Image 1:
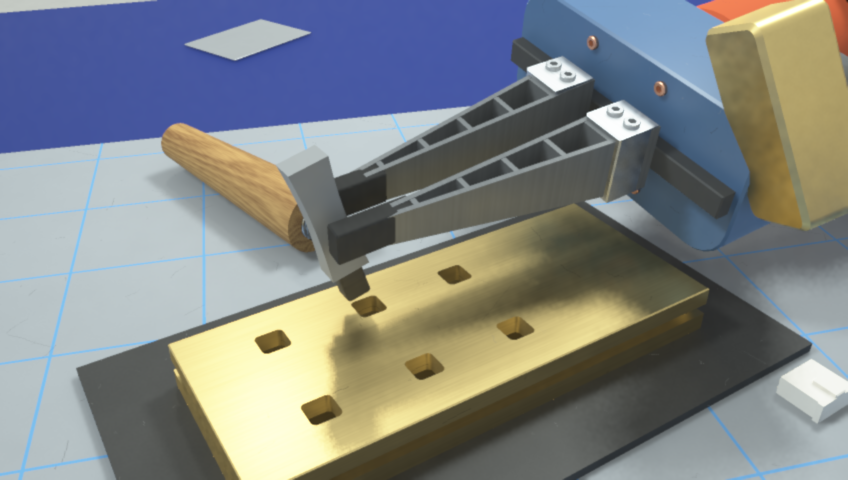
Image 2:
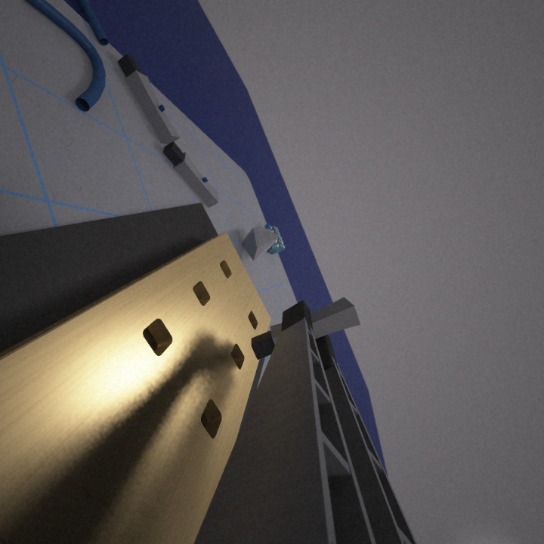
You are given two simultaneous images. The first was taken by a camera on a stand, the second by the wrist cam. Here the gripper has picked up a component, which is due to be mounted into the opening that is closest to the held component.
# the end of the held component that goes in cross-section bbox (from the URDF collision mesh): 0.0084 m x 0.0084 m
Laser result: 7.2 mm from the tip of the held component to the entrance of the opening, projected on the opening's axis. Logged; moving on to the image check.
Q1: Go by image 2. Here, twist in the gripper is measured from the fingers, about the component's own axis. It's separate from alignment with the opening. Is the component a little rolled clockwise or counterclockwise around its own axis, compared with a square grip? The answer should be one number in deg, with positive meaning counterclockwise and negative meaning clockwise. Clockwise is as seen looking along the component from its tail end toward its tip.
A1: 1

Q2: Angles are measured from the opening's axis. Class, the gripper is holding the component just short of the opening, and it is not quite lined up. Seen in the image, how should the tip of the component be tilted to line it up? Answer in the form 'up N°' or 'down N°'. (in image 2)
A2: up 4°

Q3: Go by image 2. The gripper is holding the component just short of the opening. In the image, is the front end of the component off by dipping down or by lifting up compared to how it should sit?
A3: down

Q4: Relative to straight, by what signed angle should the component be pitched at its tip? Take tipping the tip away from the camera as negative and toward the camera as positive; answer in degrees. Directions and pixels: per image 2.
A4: -14°

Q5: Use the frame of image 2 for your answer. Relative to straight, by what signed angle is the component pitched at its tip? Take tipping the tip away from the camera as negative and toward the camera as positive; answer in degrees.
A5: +14°

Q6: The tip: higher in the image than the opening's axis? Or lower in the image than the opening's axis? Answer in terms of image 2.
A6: higher

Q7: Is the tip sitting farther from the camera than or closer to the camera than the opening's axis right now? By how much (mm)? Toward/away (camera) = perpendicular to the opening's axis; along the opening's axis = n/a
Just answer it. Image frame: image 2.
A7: 4 mm farther
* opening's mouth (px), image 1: (368, 306)
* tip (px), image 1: (355, 290)
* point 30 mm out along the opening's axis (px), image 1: (364, 228)
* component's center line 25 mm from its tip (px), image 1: (330, 229)
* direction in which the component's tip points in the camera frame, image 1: [0.25, 0.78, 0.58]
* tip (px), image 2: (254, 348)
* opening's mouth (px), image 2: (238, 356)
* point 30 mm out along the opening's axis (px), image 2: (296, 337)
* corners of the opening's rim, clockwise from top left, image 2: (236, 341), (245, 357), (240, 371), (230, 354)
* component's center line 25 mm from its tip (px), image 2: (302, 329)
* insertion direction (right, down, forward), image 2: [-0.89, 0.36, 0.26]
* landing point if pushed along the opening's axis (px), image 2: (241, 353)
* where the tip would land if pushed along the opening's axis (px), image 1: (356, 308)
